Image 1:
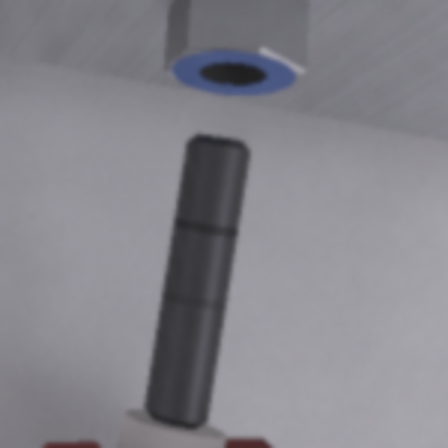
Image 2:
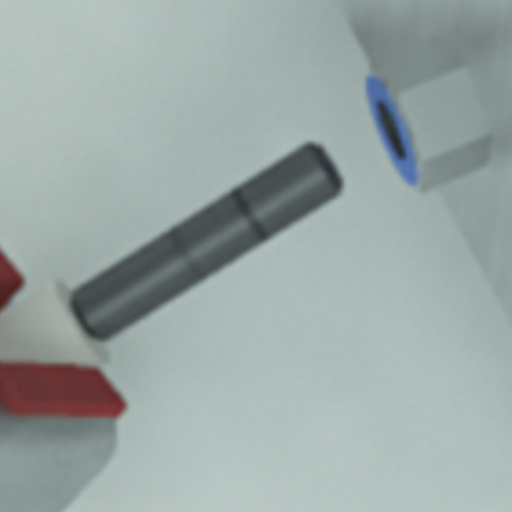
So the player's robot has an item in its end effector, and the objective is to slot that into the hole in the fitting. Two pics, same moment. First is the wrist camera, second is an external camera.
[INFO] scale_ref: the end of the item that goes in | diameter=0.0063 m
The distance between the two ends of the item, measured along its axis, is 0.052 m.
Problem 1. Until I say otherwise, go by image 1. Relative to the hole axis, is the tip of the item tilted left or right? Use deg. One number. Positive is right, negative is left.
5

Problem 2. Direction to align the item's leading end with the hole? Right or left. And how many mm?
0.8 mm right

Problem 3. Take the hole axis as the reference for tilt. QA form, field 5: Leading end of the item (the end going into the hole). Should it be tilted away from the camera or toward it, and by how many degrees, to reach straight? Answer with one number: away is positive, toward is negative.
18°

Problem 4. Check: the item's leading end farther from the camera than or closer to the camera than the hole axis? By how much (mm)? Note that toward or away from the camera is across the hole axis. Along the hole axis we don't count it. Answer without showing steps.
1.8 mm farther
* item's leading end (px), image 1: (220, 136)
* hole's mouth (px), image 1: (232, 74)
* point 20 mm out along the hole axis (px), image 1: (220, 260)
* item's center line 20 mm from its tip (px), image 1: (189, 327)
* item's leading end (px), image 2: (332, 163)
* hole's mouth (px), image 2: (391, 130)
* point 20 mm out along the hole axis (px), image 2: (207, 207)
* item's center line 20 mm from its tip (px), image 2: (164, 268)
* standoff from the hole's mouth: 6.4 mm
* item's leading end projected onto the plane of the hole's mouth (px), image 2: (390, 138)
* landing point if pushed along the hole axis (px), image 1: (224, 80)
